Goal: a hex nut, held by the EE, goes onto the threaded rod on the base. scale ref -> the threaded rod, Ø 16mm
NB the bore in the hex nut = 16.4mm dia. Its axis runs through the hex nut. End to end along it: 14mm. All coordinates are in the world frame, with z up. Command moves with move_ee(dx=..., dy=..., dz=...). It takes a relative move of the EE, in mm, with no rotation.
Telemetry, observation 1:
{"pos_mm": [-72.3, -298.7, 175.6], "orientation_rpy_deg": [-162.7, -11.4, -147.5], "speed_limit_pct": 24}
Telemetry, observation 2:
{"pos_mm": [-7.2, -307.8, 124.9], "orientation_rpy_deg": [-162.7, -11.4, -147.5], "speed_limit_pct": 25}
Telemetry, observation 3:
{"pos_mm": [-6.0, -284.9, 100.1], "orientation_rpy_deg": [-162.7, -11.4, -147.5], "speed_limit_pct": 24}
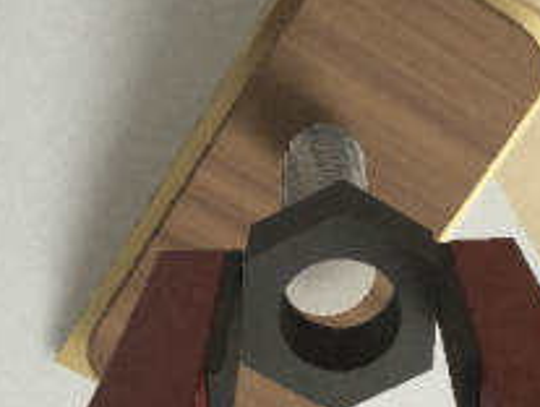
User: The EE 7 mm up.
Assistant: move_ee(dx=0.0, dy=0.0, dz=7.0)
